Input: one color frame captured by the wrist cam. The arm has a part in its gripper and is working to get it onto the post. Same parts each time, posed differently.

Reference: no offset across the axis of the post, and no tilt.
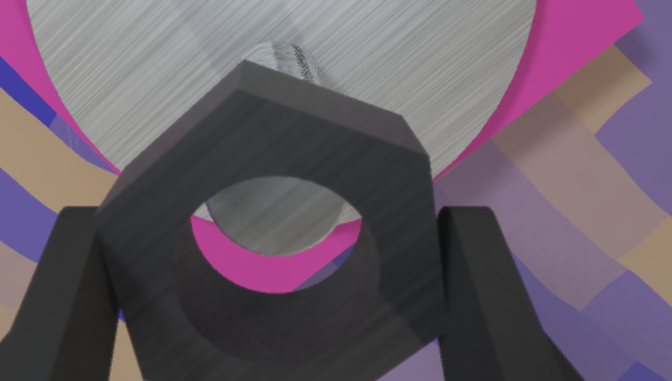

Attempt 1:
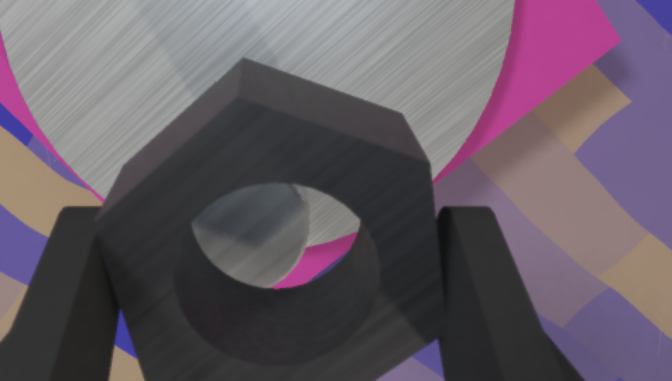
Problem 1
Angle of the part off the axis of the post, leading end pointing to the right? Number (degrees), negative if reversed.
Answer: -1
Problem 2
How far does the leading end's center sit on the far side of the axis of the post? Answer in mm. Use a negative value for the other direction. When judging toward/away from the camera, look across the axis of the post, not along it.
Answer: -5
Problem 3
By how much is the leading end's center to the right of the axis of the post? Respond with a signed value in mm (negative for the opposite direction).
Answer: +5
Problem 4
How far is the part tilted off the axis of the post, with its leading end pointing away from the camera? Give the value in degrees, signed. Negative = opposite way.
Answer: -3

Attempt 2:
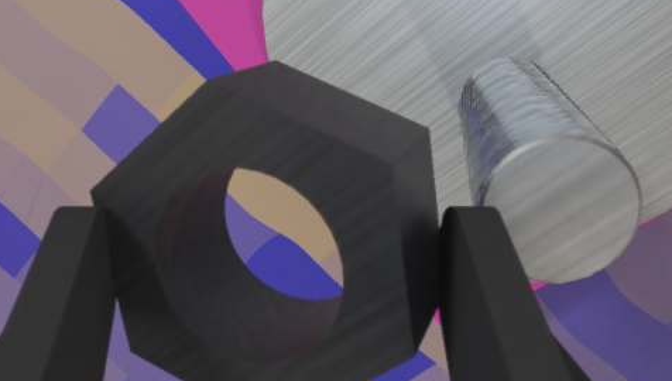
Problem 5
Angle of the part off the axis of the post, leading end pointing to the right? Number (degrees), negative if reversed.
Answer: +11
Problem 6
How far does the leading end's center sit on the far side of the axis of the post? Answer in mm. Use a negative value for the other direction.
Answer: -3
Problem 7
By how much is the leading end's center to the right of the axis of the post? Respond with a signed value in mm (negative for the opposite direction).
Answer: -30
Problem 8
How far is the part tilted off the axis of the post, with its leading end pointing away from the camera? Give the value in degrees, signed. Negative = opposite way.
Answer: +2

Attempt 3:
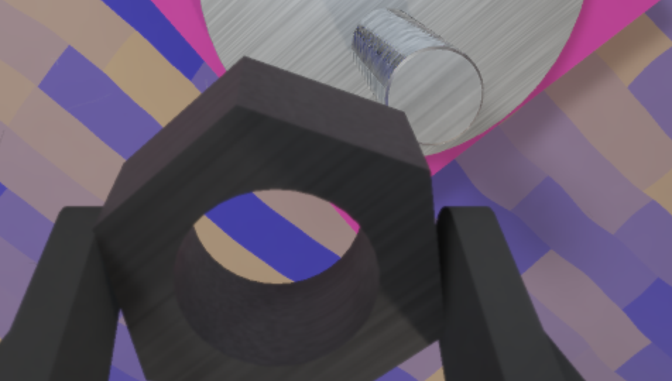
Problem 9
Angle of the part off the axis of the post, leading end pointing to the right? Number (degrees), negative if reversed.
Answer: 0
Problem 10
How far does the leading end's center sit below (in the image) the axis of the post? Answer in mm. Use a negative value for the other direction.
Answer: 0
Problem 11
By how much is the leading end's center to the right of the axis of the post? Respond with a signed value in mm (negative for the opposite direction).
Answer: -31
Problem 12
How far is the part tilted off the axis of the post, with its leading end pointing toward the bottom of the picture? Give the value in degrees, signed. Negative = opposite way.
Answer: -5

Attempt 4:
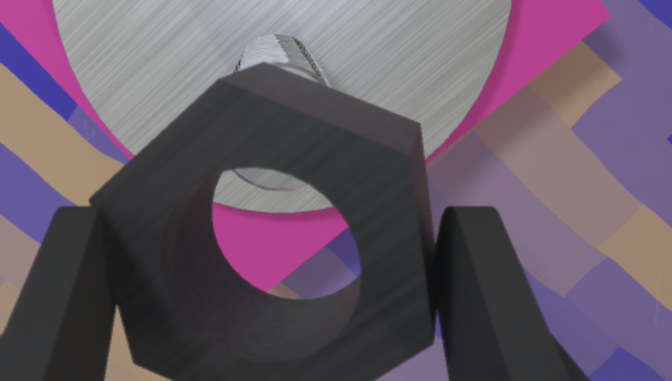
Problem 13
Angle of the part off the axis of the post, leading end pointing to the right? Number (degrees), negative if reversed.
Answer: +13
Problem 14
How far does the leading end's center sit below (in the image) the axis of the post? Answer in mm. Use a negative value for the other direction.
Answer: +6
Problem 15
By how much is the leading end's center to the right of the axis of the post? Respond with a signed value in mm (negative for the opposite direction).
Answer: +2
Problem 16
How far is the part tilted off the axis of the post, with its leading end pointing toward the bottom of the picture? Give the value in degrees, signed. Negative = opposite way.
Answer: 0

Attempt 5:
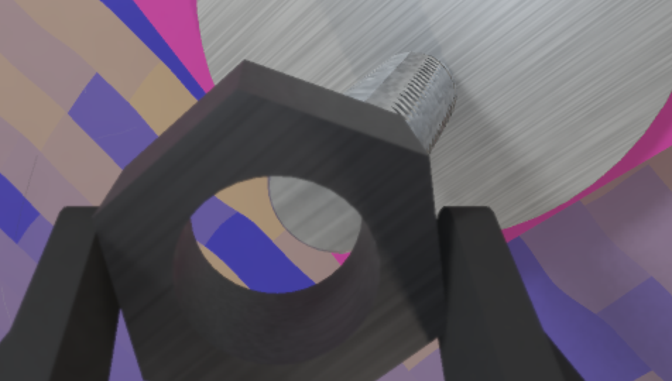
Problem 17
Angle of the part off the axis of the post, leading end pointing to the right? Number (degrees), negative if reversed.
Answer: -19
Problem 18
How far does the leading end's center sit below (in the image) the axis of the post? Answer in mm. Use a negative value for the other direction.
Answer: -3
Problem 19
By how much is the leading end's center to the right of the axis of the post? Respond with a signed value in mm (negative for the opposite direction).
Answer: -1
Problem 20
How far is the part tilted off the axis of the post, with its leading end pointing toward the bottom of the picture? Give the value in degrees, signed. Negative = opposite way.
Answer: 0

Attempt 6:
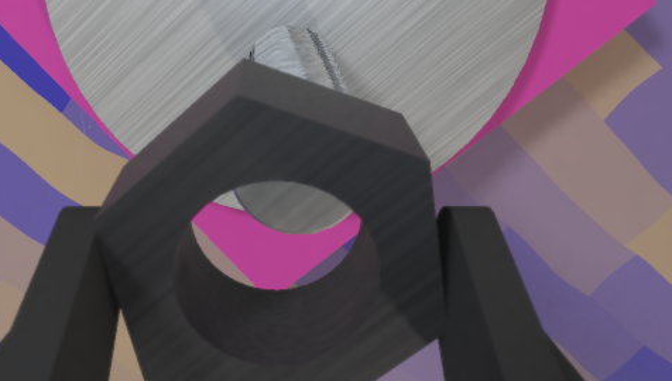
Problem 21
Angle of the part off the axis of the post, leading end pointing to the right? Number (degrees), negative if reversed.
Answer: 0
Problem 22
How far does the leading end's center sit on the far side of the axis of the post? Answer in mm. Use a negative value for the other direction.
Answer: +2
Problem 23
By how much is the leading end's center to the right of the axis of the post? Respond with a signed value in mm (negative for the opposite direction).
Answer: -3
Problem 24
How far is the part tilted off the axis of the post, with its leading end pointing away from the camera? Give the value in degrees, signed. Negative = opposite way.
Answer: -1
